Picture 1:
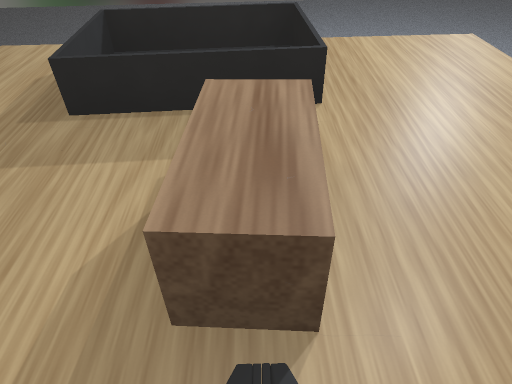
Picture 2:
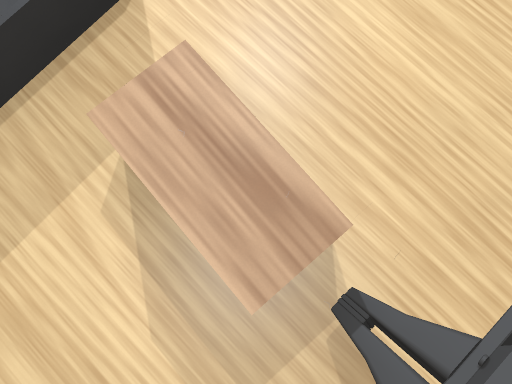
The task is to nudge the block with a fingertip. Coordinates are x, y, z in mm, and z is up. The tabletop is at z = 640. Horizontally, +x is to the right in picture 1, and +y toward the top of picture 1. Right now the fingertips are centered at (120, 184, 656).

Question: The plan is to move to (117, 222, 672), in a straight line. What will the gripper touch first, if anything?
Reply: The block
